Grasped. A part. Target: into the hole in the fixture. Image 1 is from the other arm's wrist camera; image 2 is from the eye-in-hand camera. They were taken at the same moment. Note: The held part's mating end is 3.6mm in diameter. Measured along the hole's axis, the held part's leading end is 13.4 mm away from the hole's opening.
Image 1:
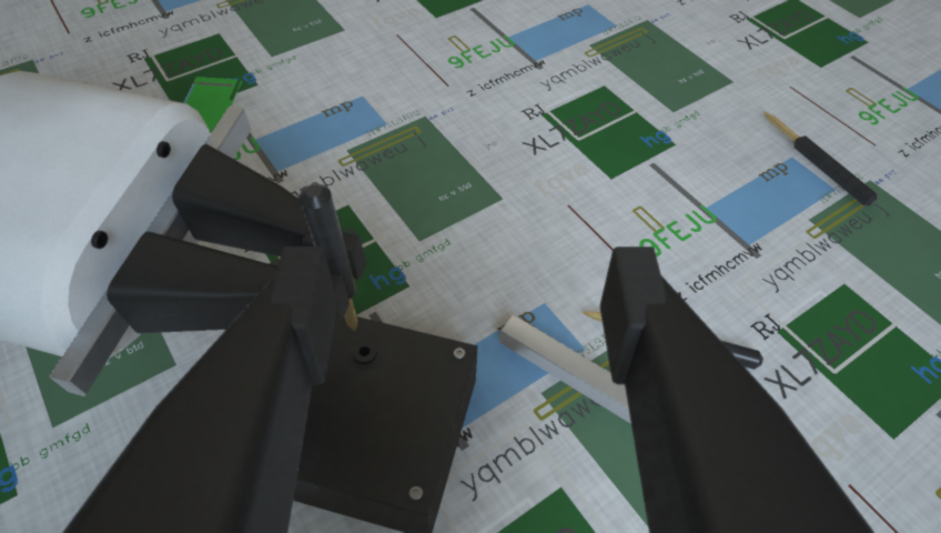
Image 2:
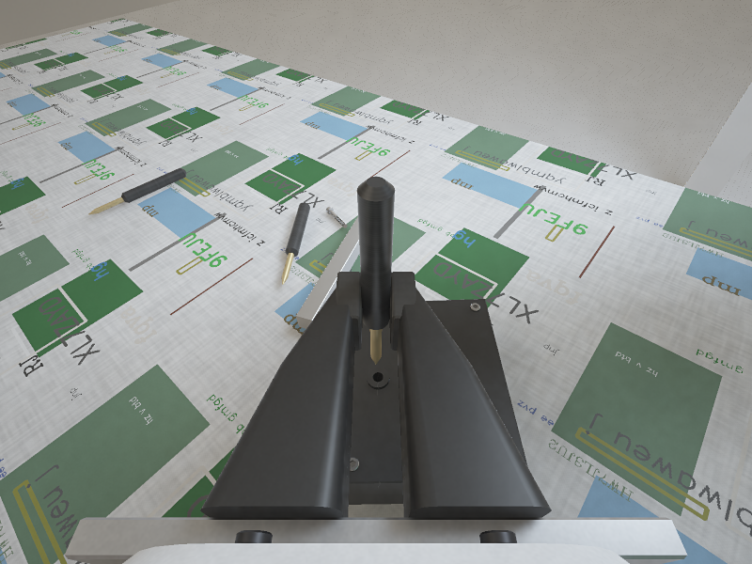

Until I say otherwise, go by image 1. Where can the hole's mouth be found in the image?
[364, 351]

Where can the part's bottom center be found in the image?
[354, 330]

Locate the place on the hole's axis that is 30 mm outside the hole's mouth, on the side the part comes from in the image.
[354, 305]

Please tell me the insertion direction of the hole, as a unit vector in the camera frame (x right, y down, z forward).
[-0.02, 0.59, 0.81]

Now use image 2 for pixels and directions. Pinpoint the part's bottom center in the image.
[375, 363]

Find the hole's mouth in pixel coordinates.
[378, 377]

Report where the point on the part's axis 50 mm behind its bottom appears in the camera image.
[375, 261]

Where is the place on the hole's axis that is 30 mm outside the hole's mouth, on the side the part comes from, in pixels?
[373, 331]

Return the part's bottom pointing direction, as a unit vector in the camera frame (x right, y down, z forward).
[0.00, 0.67, 0.74]

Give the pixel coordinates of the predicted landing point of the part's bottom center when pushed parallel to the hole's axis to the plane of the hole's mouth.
[377, 381]

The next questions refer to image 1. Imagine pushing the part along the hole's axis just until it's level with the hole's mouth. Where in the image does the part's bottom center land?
[359, 349]

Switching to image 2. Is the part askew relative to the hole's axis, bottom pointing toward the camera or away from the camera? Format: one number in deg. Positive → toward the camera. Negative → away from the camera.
0

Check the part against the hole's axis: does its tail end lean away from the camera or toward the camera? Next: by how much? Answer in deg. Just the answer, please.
0°

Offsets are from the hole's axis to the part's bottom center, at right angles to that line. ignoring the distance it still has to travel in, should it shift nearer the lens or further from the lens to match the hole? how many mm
further from the lens, 2.0 mm

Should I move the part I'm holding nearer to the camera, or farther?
I should move it farther.

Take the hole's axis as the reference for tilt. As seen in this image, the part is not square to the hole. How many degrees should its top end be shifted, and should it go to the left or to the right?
3 degrees, to the left

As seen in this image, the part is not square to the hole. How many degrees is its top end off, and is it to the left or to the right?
3 degrees, to the right

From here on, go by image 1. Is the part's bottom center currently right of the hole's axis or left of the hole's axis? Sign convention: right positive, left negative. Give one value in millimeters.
-1.6

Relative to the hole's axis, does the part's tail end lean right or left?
left

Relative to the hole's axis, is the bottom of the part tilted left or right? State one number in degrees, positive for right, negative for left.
2
